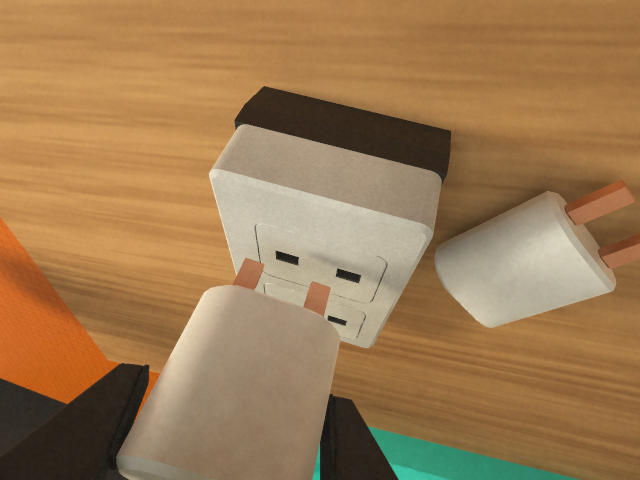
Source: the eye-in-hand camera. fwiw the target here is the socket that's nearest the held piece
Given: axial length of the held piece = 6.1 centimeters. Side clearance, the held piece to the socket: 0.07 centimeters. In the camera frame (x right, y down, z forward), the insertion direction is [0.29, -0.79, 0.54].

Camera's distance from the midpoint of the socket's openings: 13.1 cm

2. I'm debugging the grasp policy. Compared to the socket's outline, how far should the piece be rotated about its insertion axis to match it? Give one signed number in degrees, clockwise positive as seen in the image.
-10.0°

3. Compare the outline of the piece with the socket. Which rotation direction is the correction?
Counterclockwise
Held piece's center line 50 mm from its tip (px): (227, 441)
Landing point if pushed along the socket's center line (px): (297, 250)
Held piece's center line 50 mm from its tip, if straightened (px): (220, 446)

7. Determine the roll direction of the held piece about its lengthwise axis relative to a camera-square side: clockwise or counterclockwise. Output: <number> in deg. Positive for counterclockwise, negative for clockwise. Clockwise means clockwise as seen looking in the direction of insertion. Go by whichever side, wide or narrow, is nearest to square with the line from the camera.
-0.2

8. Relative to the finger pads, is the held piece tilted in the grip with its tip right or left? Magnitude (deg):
Right, 9.8°
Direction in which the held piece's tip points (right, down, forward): [0.21, -0.69, 0.69]

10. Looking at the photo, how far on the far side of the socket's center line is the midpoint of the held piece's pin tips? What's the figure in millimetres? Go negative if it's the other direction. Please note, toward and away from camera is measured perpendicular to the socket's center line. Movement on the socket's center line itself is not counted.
-6.0

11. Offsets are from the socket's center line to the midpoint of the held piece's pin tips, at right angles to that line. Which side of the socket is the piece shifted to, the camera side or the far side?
The camera side, 6.0 mm.

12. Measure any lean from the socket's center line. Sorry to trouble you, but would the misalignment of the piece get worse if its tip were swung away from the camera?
Yes

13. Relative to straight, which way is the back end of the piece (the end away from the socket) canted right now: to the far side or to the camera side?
Camera side
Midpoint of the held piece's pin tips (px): (287, 275)
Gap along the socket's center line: 9.7 mm
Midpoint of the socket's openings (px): (317, 267)
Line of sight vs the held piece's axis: 52.8°

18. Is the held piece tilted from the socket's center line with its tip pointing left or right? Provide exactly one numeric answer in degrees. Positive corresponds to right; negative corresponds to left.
-1.9

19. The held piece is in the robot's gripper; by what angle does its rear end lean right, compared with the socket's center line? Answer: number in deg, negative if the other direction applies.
1.9
